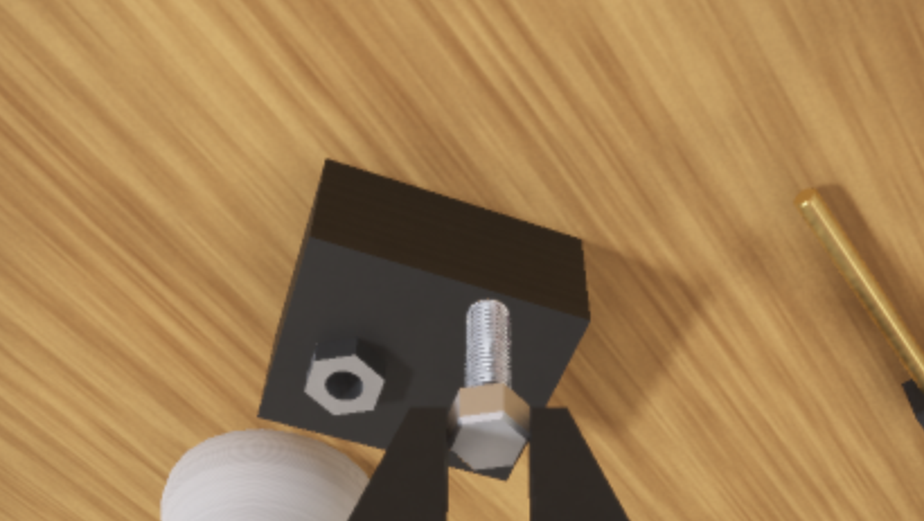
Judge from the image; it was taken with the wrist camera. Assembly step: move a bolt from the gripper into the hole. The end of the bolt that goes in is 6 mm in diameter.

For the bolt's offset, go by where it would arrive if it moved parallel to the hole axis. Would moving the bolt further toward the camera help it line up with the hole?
No
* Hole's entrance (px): x=344, y=386
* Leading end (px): x=488, y=315
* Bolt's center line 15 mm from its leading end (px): x=488, y=388
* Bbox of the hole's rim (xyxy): [325, 370, 363, 400]
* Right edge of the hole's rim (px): x=363, y=387
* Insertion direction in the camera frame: [0.00, -0.69, 0.72]
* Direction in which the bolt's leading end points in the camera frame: [0.00, -0.72, 0.69]
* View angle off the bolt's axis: 39°
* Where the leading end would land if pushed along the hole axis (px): x=488, y=256
